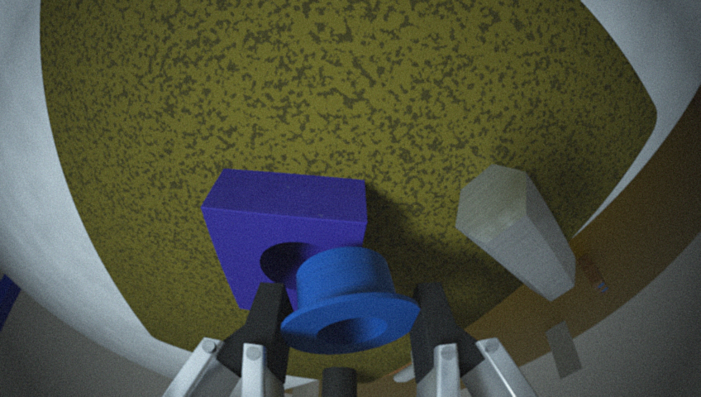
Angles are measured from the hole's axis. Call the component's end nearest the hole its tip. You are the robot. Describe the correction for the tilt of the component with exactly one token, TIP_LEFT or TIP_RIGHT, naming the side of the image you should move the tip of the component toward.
TIP_RIGHT

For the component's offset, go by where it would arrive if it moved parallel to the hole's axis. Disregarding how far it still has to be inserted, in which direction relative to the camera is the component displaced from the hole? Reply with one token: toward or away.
toward

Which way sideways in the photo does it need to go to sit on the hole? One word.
left

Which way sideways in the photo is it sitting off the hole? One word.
right

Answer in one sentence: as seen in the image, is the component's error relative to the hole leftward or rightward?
Its error is rightward.
